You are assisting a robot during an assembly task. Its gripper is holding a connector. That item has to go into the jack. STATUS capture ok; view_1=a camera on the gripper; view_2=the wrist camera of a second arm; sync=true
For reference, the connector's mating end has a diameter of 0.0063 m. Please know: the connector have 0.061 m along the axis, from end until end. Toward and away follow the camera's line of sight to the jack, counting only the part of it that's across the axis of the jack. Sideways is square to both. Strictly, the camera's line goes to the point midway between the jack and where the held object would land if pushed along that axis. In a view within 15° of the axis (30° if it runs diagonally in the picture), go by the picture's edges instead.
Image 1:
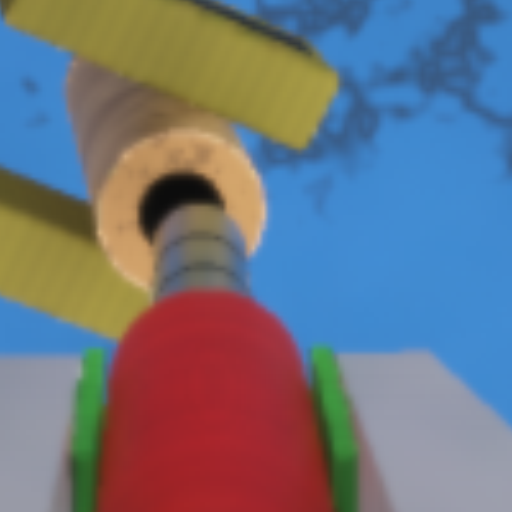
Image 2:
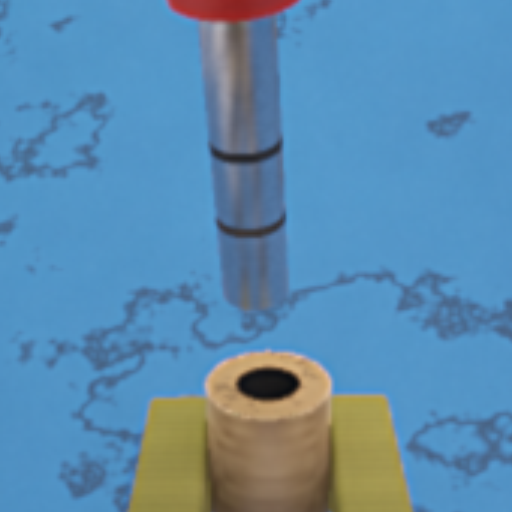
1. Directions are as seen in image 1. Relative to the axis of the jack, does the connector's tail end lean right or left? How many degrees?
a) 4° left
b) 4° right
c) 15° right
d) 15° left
a
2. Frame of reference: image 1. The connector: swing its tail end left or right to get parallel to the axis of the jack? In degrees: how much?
right, 4°
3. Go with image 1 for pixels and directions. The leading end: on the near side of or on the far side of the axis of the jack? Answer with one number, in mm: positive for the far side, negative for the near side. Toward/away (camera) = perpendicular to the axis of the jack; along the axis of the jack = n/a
-1.1
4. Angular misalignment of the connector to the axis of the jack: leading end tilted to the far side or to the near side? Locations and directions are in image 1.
far side
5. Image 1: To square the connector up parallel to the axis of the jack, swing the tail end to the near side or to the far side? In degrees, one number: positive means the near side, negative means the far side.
-8
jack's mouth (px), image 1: x=181, y=213
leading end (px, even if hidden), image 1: x=199, y=246
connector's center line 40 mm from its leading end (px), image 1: x=210, y=451
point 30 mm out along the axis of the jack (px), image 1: x=245, y=384
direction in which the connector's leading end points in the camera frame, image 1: [0.01, -0.01, 1.00]
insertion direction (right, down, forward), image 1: [-0.11, -0.12, 0.99]
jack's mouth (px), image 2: x=268, y=384
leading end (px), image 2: x=256, y=297
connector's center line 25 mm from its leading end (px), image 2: x=239, y=53
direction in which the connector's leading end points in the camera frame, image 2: [0.06, 0.78, 0.63]
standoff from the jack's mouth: 10.1 mm
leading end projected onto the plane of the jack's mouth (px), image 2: x=258, y=387
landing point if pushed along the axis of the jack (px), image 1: x=180, y=197
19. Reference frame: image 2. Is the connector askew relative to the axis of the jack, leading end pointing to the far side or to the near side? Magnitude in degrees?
far side, 9°
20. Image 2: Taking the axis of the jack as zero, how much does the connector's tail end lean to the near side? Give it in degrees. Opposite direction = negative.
9
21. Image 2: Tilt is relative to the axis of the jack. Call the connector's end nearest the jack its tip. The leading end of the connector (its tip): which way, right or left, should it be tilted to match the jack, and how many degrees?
Left, 2°
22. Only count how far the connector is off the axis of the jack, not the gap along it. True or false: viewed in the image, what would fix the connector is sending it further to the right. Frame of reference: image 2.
True
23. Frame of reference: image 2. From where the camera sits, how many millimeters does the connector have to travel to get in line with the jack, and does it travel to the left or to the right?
1.0 mm, to the right
